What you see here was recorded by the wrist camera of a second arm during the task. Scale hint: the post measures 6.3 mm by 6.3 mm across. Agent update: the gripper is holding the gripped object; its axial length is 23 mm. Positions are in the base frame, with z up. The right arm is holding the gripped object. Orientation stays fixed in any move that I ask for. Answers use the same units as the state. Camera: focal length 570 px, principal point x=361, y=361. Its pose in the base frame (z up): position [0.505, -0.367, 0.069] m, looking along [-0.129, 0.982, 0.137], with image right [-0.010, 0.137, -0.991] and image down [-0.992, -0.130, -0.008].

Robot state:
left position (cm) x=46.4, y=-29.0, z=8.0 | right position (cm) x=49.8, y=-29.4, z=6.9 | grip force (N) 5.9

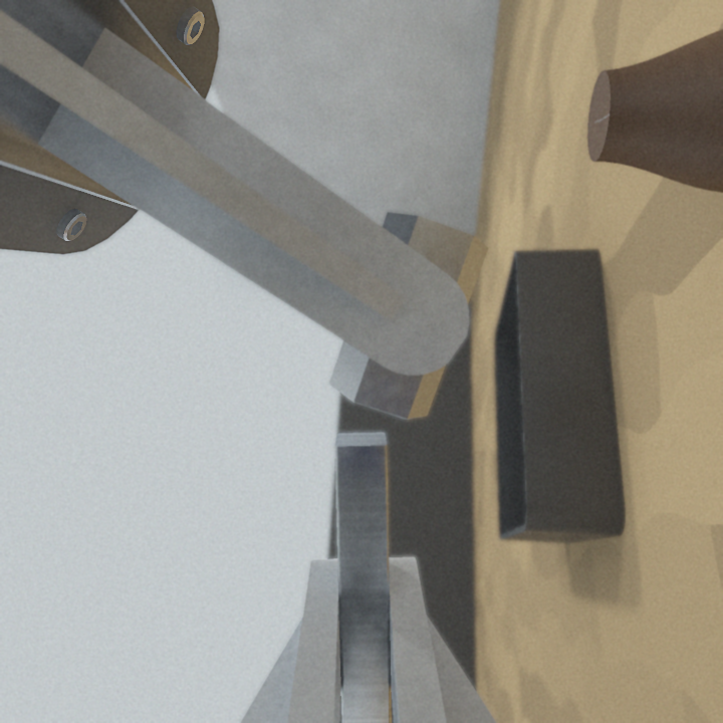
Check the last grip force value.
5.9 N

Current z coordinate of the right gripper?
6.9 cm
